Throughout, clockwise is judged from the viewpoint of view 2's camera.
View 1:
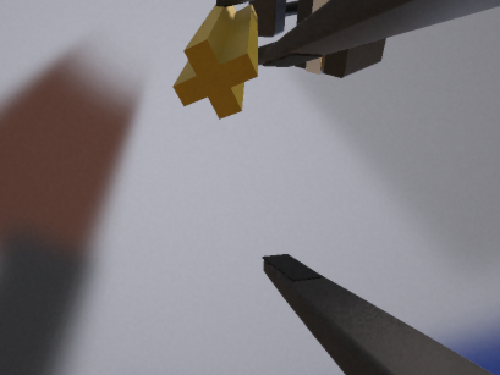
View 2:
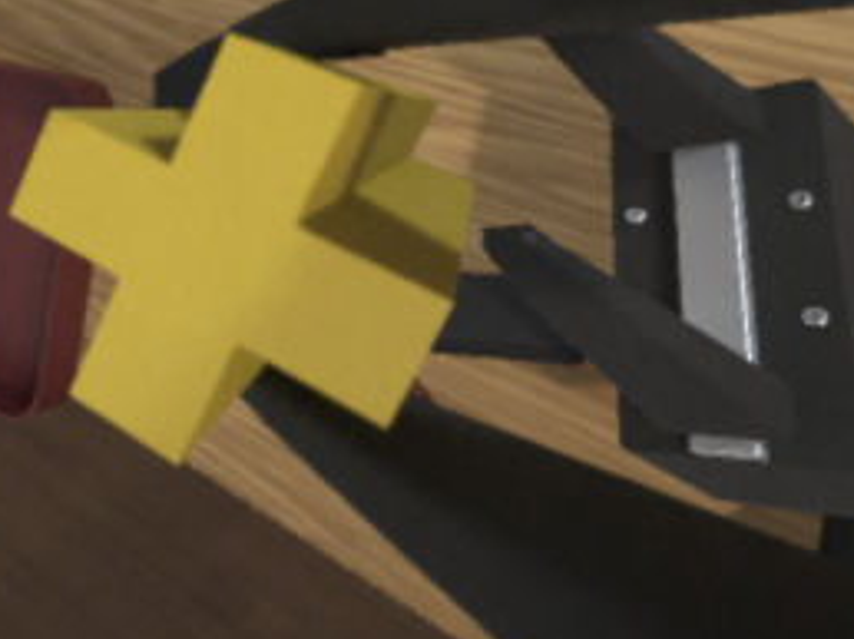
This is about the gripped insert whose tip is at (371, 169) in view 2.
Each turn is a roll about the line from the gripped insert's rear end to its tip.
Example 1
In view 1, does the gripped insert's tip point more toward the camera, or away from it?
Toward
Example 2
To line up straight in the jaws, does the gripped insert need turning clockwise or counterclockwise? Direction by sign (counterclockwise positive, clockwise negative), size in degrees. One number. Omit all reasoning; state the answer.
24
